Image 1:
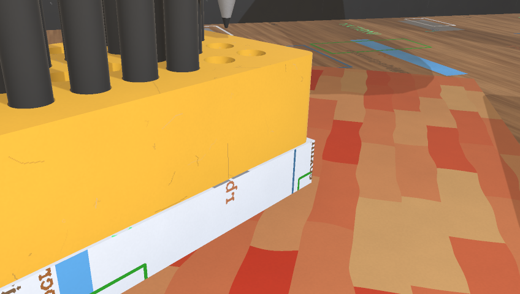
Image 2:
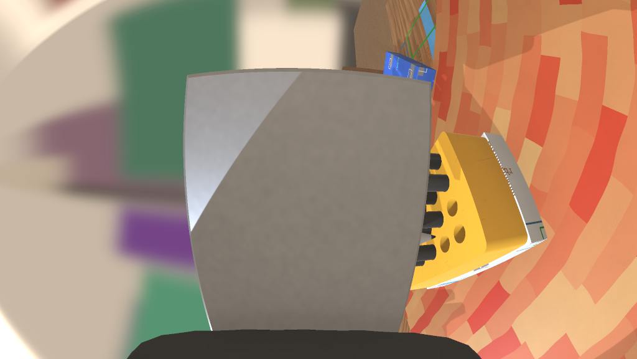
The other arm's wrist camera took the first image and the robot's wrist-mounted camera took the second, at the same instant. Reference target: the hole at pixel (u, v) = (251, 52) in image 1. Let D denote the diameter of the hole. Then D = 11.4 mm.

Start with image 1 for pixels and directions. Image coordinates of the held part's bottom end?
(226, 27)
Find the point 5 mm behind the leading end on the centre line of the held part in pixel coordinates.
(226, 13)
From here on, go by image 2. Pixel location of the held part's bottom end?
(435, 236)
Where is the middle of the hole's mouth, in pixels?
(459, 233)
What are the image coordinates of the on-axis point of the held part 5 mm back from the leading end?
(428, 237)
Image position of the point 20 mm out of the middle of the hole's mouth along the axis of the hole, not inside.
(430, 236)
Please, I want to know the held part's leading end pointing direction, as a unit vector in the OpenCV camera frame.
[1.00, 0.01, 0.06]
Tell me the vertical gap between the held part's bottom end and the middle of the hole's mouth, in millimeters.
10.3
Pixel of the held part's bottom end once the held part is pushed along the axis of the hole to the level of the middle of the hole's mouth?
(448, 235)
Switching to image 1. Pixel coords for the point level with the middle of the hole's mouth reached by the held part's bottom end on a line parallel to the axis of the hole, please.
(226, 55)
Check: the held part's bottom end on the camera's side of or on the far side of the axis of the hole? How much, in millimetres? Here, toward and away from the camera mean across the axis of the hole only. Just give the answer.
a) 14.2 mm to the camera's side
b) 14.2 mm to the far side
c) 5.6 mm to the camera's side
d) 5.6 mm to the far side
c
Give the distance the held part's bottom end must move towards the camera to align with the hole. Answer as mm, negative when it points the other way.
-5.6
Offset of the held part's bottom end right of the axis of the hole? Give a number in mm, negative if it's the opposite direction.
-9.5
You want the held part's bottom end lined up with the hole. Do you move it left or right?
right
